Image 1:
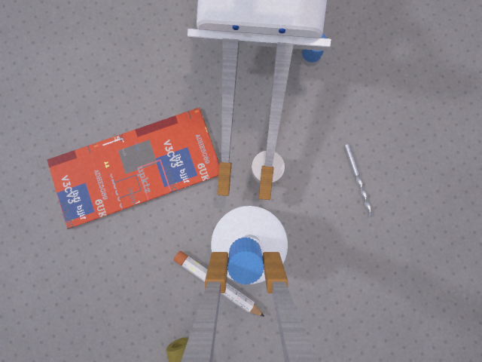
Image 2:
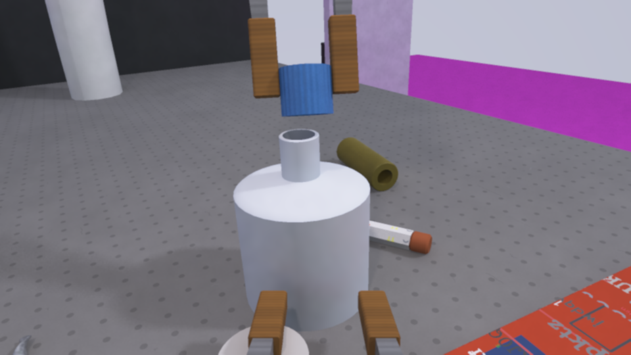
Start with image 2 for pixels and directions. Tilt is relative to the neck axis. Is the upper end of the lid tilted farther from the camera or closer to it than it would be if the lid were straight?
farther
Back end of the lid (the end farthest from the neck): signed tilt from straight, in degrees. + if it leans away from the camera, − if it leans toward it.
17°
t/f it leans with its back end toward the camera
false
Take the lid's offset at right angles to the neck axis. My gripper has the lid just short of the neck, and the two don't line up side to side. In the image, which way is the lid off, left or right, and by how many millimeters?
Right, 4 mm
